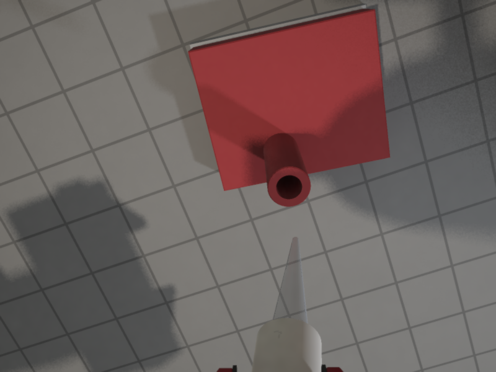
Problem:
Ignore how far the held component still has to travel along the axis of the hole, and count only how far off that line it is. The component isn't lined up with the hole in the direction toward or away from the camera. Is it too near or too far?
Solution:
Too far
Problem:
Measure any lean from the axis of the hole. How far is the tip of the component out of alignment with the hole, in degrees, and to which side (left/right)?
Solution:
9 degrees, right
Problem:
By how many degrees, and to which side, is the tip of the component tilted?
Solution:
9° to the right
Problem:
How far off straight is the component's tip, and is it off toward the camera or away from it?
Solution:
5°, toward the camera
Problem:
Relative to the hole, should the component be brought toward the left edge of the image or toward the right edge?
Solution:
It should be brought toward the right edge.
